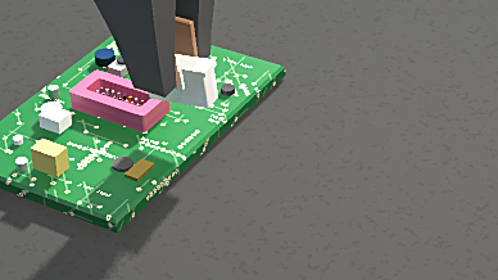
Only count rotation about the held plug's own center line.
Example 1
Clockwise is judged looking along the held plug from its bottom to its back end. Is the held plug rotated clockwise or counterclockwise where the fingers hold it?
Clockwise
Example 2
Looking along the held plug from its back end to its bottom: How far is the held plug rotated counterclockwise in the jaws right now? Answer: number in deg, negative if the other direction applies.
+7
